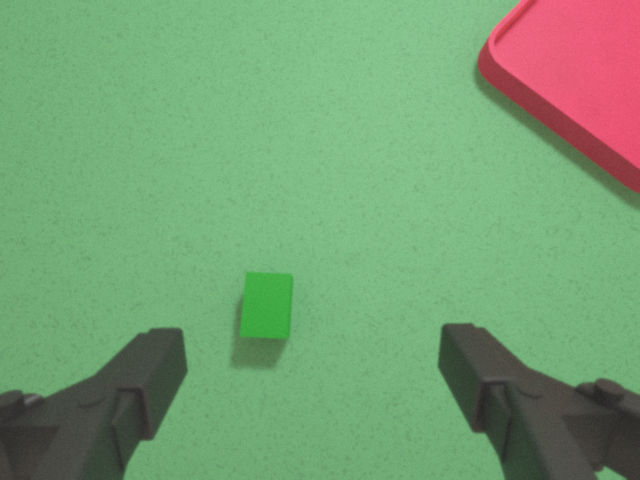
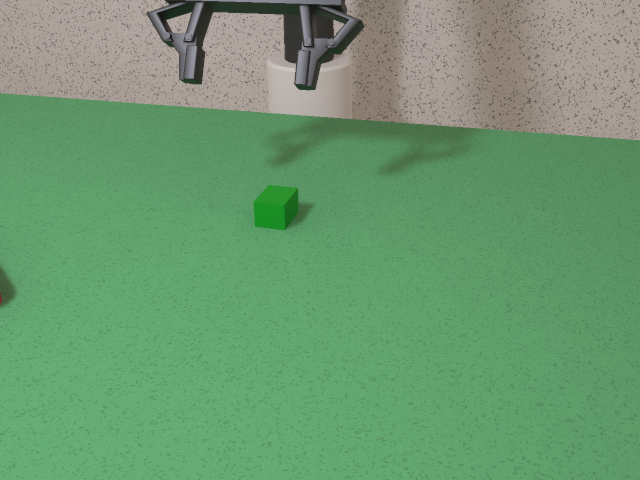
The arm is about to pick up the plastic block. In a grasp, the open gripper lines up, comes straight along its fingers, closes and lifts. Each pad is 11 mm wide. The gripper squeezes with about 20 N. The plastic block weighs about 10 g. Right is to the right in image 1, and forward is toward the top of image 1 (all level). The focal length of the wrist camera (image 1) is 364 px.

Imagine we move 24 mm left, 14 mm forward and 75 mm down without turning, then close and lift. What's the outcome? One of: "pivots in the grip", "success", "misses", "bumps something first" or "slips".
success
